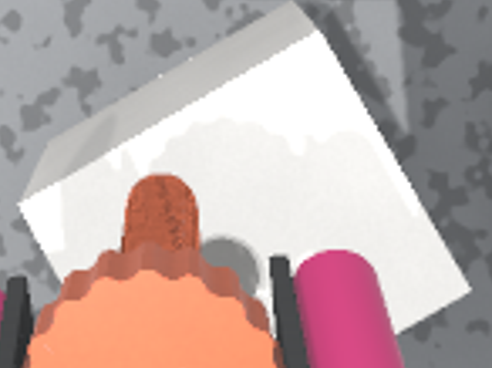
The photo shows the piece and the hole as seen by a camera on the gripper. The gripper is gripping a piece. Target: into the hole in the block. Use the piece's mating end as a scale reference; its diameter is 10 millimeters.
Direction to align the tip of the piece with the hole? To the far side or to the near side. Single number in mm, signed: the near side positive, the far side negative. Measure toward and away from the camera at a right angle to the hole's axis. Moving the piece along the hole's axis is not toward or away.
-13.3
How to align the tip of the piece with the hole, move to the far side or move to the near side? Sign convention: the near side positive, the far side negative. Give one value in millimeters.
-13.3
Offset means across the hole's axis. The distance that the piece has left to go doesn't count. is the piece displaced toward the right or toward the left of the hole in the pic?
toward the left
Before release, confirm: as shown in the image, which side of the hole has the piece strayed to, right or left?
Left
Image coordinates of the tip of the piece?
(162, 208)
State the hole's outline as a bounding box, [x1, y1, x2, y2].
[186, 240, 259, 315]
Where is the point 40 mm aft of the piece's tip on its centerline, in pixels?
(156, 333)
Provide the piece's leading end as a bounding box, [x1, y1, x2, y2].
[127, 172, 197, 244]
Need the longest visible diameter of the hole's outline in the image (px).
76 px
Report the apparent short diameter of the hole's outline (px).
72 px
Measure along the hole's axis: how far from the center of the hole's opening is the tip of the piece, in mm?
11.7 mm
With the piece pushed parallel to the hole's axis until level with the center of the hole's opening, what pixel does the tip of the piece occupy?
(163, 184)
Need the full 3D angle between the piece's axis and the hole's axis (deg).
0.5°
